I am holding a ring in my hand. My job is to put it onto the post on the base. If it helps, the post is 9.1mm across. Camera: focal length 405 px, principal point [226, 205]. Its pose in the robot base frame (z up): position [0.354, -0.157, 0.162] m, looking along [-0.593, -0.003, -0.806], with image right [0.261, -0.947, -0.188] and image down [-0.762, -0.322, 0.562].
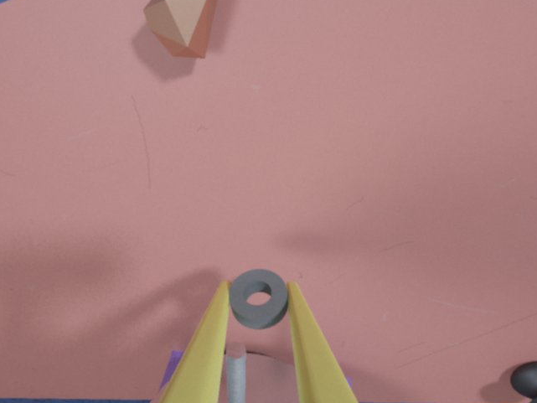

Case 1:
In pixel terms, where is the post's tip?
[235, 350]
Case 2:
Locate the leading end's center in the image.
[259, 304]
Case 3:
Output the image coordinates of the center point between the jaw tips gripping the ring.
[258, 285]
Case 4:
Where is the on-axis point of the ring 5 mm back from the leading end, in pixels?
[258, 297]
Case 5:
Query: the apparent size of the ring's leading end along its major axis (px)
57 px
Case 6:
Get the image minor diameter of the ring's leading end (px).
49 px
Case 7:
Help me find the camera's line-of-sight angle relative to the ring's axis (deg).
33°
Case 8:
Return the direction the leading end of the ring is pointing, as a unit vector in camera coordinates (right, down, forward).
[0.17, 0.72, 0.68]
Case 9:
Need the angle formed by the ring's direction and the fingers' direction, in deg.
63°
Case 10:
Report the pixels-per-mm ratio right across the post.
2.2
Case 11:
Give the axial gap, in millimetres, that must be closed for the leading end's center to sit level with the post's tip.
36 mm
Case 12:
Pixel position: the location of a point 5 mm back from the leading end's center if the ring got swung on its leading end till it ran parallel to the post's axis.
[260, 295]
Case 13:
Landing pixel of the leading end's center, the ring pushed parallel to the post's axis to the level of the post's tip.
[257, 357]
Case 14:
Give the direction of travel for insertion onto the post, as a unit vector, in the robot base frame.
[-0.96, -0.28, 0.00]
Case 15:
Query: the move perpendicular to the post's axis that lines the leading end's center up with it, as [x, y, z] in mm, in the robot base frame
[-2.9, 9.8, -2.1]
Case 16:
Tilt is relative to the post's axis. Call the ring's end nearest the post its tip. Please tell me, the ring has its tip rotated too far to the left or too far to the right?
Too far to the right.
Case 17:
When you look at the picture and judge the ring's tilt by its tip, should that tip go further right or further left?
The tip should go further left.
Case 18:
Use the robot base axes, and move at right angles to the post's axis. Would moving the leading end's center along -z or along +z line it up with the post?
-z
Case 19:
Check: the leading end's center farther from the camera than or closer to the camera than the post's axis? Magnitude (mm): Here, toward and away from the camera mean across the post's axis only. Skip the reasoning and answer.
Closer, 3 mm
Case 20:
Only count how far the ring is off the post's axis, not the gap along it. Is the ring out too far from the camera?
No
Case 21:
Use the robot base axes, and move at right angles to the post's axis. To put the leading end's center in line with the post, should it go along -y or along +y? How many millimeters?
+y, 10 mm
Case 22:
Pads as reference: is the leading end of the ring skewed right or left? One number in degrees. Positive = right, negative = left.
7
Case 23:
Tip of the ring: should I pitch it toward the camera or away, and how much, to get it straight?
Toward, 9°
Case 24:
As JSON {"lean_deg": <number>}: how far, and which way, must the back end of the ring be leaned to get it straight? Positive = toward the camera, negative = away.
{"lean_deg": -9}
